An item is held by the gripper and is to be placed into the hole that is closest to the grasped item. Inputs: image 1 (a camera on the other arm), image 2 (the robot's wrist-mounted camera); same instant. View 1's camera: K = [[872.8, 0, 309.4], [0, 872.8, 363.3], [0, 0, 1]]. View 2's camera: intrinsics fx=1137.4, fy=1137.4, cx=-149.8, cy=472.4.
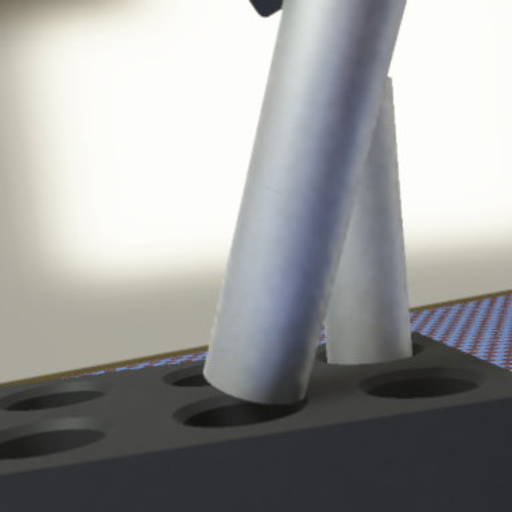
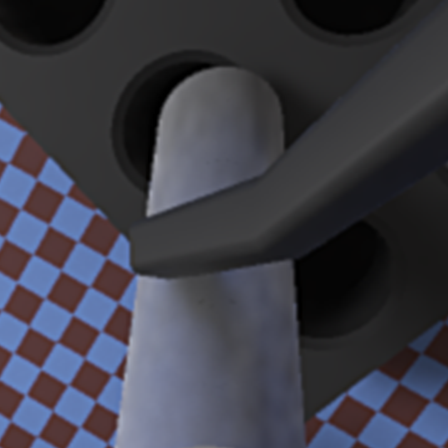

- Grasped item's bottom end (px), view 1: (254, 381)
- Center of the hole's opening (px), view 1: (240, 408)
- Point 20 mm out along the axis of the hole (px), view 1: (229, 304)
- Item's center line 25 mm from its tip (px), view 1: (283, 260)
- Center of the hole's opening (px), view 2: (185, 128)
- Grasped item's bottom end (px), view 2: (219, 125)
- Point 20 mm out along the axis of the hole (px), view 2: (176, 131)
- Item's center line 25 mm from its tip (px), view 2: (217, 187)
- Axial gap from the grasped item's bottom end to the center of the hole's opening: 0.0037 m
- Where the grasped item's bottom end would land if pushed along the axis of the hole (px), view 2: (220, 125)
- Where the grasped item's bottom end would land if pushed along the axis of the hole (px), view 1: (256, 400)

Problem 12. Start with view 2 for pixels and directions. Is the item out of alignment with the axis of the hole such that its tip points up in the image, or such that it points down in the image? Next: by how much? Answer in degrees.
20 degrees up

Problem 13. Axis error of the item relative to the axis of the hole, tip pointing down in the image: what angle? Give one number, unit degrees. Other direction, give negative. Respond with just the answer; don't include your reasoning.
-20

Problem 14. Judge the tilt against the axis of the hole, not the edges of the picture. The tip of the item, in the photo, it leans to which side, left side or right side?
left

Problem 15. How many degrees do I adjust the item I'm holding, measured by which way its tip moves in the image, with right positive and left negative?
4°

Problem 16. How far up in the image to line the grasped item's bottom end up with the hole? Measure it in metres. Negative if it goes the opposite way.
-0.0006

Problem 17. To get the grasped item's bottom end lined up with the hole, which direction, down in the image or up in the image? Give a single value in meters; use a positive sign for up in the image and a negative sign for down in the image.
-0.0006
